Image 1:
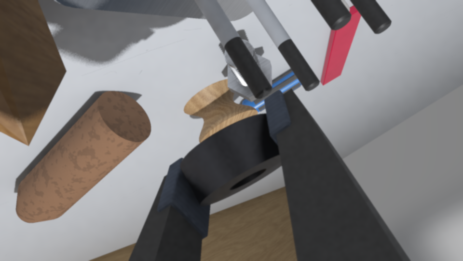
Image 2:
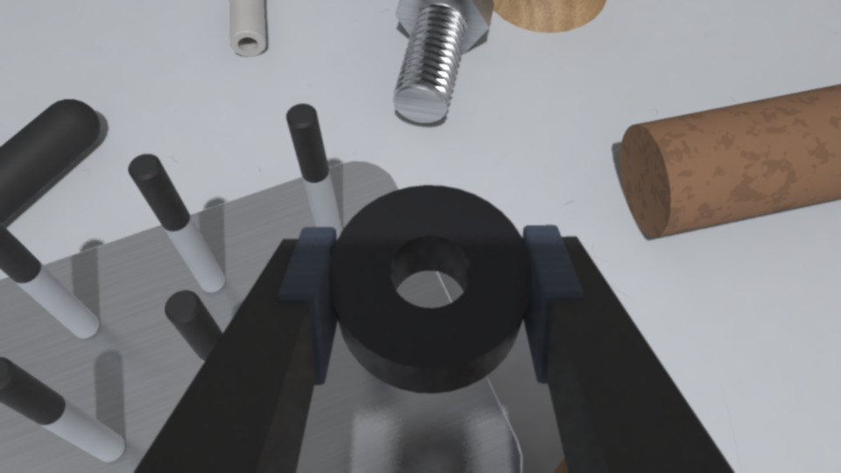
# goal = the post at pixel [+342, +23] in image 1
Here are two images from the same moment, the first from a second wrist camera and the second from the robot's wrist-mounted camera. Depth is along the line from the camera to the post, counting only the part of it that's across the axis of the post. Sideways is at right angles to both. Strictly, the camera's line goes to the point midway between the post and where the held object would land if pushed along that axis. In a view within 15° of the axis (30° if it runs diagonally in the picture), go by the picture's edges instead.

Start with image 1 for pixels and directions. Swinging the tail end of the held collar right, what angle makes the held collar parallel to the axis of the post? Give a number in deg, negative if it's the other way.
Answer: 0.8
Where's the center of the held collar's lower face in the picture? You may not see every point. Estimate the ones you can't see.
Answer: (227, 142)
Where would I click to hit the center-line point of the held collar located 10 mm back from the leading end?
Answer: (244, 173)
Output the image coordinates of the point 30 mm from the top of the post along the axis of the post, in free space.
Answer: (410, 117)
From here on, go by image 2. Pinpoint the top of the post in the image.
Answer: (181, 304)
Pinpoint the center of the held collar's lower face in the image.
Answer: (429, 303)
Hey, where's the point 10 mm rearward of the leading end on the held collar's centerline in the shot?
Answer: (430, 276)
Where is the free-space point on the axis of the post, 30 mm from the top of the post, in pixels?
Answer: (116, 215)
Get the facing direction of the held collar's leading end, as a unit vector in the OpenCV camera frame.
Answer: [0.00, 0.48, 0.88]
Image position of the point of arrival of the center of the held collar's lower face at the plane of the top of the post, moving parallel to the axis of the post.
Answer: (429, 327)
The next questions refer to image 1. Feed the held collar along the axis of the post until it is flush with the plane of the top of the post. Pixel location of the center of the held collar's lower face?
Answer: (209, 112)
